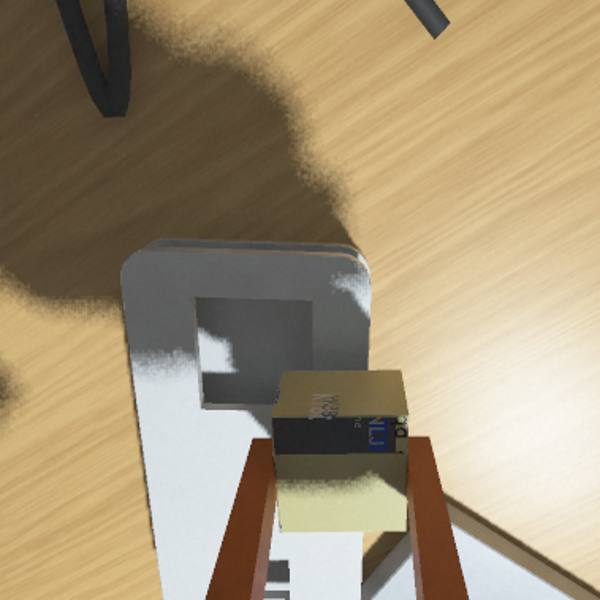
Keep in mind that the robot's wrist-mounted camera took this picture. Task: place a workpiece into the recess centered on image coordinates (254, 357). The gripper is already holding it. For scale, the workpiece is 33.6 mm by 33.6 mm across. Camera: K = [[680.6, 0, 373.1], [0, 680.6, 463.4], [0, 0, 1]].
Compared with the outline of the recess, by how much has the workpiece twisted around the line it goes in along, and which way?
Anticlockwise, 2.1°.

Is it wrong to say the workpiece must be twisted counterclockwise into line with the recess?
Yes

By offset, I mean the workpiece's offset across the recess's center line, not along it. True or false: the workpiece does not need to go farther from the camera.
True

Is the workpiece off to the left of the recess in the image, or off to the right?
It's off to the right.

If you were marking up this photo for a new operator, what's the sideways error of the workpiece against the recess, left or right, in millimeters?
Right, 29.5 mm
